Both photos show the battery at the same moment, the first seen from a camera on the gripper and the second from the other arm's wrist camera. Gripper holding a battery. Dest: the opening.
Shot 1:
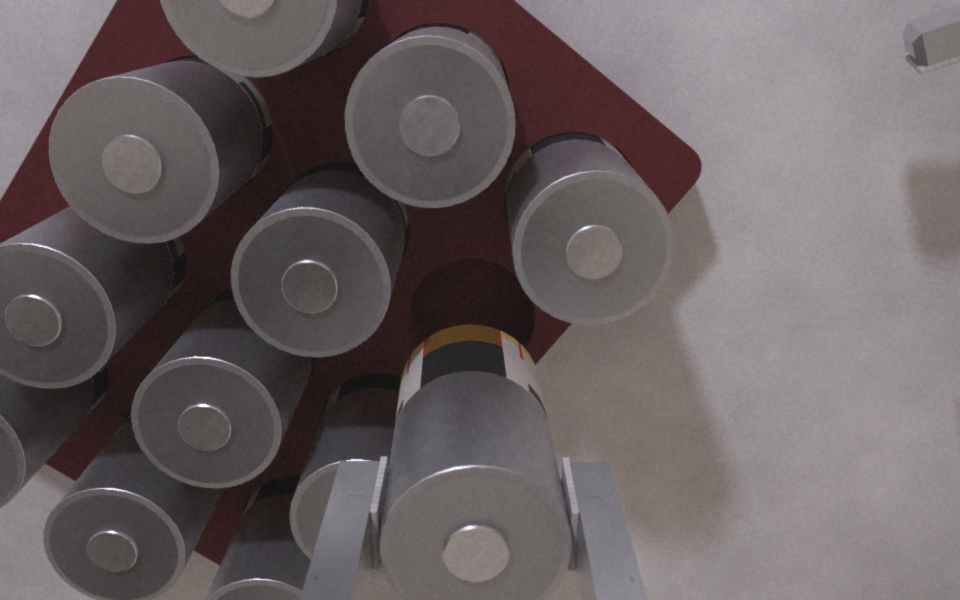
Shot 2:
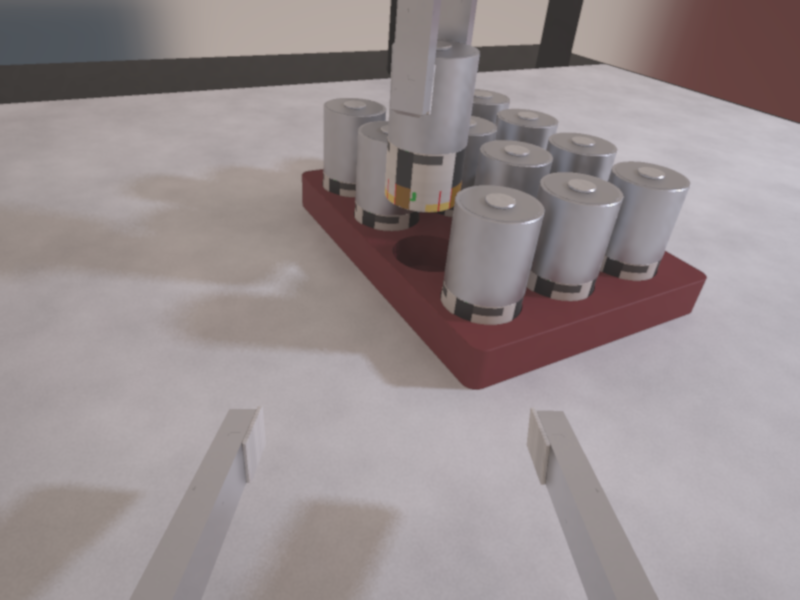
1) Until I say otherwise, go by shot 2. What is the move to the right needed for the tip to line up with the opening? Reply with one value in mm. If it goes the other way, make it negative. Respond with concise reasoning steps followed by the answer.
Tip at (421, 195), opening at (428, 252)
Gap along the axis ≈ 27.3 mm
Pushed straight in, it lands at (416, 249)
Its miss has a component of 13.1 px to the left
Scale that way ≈ 2.14 px/mm
Offset = 13.1 / 2.14 = 6.1 mm
Answer: 6.1

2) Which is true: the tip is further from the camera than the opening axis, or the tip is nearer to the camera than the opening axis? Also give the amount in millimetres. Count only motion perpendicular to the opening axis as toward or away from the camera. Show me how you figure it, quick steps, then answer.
Shot 2: tip at (421, 195), opening at (428, 252)
Shot 1: tip at (470, 387), opening at (471, 319)
Let g be the gap along the axis, d the offset away from shot 2's camera, and s the offset to the right in shot 2
s ≈ -6.1 mm
In shot 2 it looks 24.8 mm out along the axis: 0.87 g + 0.49 d + 0.01 s = 24.8
In shot 1 it looks 0.1 mm across the axis (right is positive): -0.94 d - 0.33 s = 0.1
Solving: g = 27.4 mm, d = 2.0 mm
Answer: further, 2.0 mm

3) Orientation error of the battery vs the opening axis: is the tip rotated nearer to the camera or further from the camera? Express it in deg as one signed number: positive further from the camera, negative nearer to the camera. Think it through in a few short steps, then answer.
If it were straight, the battery would be seen about 66° from end-on
It's seen about 65° from end-on
Its back end leans 66 - 65 = 1° nearer to the camera, so its tip points further from the camera
Answer: 1

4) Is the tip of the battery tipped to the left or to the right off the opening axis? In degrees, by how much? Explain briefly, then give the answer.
Tip at (421, 195)
50 mm back along its center line: (433, 77)
If it were straight, that would be at (434, 76)
The difference has a component of 1.0 px to the left
At about 2.56 px/mm, that's 1.0 / 2.56 = 0.4 mm
Its back end leans asin(0.4 / 50) = 0° that way
Answer: 0°

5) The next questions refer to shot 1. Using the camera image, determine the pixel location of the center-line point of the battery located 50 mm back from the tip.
(474, 512)

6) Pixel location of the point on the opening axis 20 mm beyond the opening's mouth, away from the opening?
(470, 350)

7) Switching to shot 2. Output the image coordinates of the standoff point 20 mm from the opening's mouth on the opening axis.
(433, 213)

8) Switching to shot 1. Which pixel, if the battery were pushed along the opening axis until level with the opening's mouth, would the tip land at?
(471, 341)
